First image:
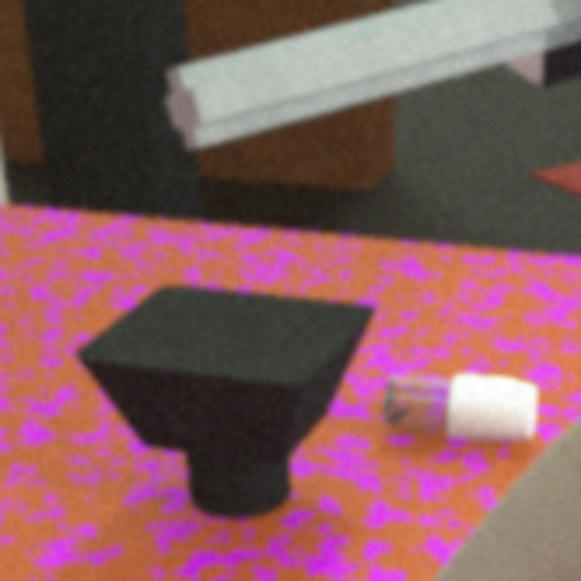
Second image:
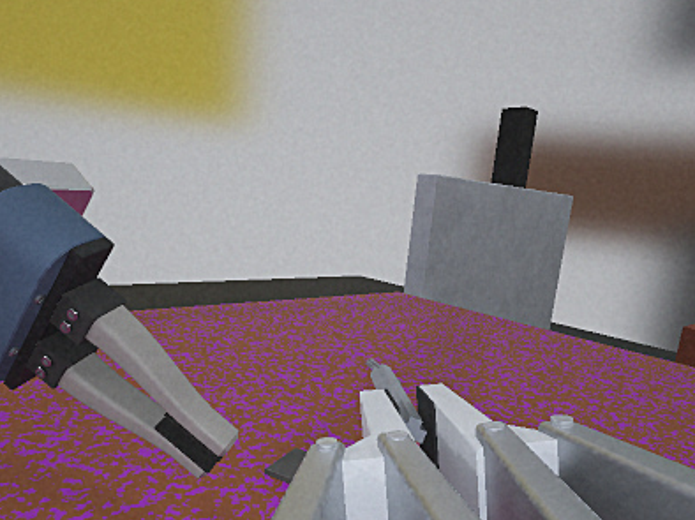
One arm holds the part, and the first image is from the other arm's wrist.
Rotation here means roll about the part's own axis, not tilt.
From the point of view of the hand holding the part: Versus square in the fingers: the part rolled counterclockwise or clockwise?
clockwise
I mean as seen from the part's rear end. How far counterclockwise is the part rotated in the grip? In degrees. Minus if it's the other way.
-26.7
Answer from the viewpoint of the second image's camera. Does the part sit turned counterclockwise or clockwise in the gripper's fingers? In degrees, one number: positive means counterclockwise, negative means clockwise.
-26.7
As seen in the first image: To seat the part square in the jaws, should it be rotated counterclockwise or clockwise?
clockwise
